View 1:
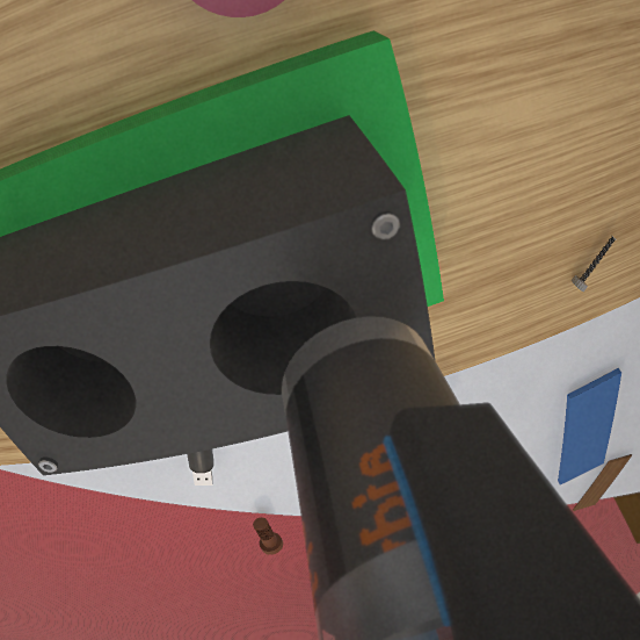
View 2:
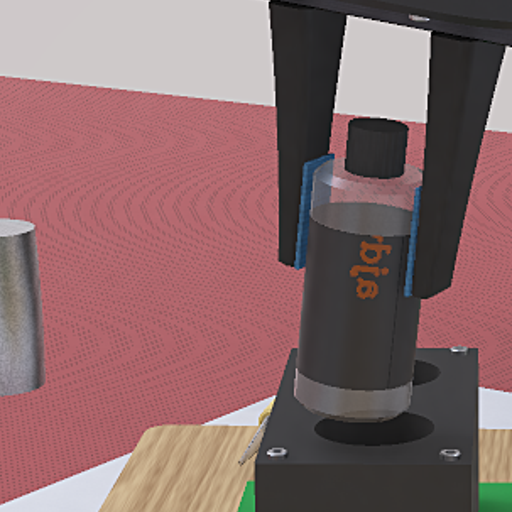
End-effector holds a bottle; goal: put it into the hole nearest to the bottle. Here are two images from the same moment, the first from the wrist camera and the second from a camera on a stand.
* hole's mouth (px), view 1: [285, 343]
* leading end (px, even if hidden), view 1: [355, 375]
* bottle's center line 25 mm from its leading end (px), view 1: [386, 463]
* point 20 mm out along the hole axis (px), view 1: [295, 412]
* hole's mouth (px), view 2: [374, 427]
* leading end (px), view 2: [351, 404]
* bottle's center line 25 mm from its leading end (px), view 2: [360, 313]
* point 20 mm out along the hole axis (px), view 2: [373, 355]
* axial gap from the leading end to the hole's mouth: 10 mm
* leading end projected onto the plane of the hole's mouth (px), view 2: [351, 441]
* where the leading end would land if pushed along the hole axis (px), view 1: [346, 343]
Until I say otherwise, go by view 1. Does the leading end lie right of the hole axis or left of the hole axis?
right
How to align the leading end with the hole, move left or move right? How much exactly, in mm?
13 mm left
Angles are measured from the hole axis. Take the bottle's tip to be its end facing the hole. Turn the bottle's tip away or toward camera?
toward
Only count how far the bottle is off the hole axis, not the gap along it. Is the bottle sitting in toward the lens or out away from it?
out
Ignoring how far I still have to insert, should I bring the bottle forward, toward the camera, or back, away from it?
I should bring it forward.
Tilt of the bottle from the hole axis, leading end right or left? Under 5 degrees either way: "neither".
neither
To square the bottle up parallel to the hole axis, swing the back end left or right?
left
